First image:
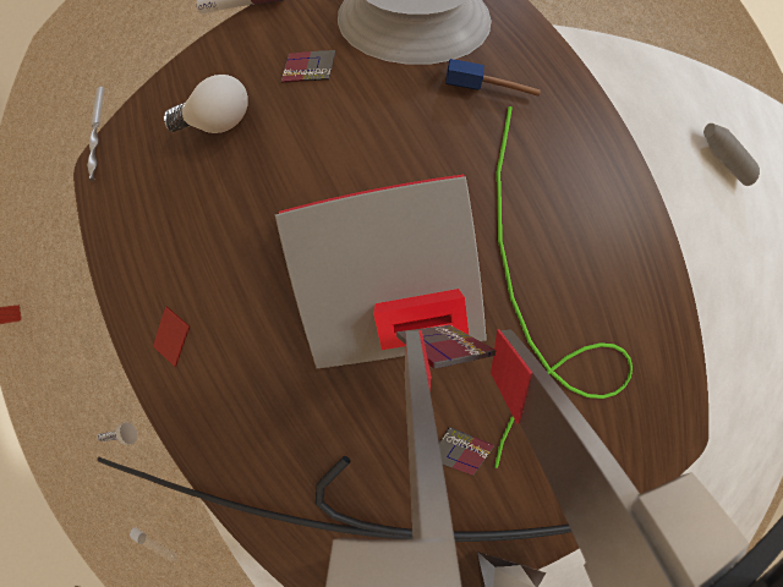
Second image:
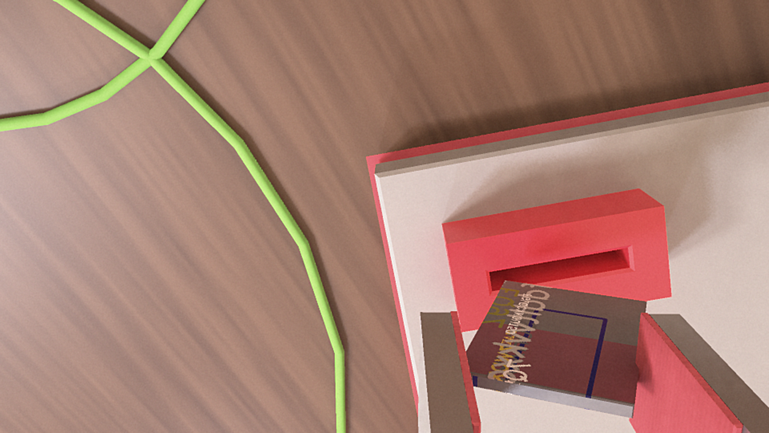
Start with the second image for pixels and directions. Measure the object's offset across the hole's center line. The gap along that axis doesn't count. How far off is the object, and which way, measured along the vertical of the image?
1 mm toward the bottom
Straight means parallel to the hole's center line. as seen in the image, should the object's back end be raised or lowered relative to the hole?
it should be raised.
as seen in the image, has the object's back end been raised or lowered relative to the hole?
it's been lowered.
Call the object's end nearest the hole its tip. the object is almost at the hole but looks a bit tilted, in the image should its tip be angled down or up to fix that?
its tip should be angled down.
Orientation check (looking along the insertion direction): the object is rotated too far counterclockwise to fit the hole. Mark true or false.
False
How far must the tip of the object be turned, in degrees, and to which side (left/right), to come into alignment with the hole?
21 degrees, left
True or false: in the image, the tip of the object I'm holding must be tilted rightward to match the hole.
False
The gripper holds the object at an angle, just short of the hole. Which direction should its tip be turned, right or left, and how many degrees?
Left, 21 degrees
